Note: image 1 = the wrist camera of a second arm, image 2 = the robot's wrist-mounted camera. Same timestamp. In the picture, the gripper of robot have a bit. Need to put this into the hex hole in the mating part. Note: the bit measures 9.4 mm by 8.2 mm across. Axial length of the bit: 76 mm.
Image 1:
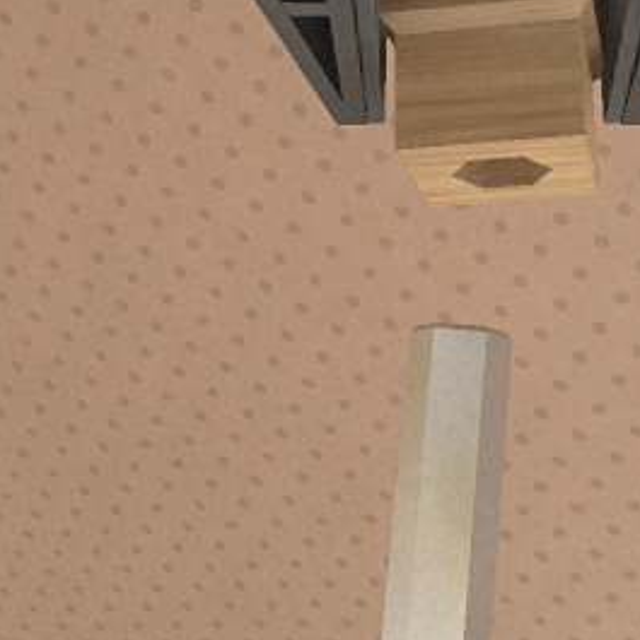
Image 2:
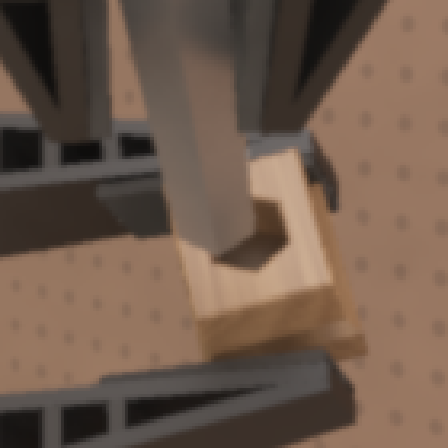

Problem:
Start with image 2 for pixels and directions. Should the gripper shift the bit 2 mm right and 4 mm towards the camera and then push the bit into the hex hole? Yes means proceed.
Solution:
No. That move goes the wrong way. Swing the bit's back end 4.2° left and 7.6° away from the camera, pivoting on its tip. Roll it 9.3° counterclockwise, as seen from its back end. Shift the bit 2 mm right and 4 mm away from the camera. Then guide it straight in.
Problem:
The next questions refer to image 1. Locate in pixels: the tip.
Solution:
(461, 329)
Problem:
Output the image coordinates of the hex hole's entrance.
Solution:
(502, 175)
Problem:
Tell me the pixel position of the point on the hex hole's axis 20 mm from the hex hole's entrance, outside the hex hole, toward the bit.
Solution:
(509, 379)
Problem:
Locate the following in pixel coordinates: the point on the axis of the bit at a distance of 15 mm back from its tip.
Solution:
(447, 497)
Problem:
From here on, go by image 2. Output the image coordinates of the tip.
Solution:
(215, 216)
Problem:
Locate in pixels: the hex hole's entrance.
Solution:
(246, 232)
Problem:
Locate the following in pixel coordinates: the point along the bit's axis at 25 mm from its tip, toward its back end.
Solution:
(201, 137)
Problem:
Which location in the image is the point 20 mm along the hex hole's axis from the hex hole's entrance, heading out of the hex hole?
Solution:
(217, 160)
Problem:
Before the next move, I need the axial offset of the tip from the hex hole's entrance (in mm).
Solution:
15
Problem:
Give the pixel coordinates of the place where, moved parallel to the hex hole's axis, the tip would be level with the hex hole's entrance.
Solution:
(237, 268)
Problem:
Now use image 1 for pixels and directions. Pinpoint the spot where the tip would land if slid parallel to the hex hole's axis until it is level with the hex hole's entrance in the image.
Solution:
(457, 171)
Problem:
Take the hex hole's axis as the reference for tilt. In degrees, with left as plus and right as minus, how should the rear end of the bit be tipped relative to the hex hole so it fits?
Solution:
-6.1°
